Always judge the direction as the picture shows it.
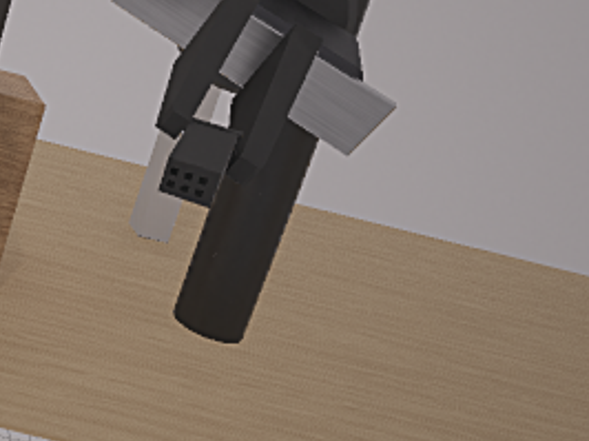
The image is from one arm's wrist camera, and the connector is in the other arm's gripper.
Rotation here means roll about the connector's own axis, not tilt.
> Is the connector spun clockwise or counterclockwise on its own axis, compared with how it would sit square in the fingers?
Counterclockwise

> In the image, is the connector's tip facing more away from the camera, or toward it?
Toward
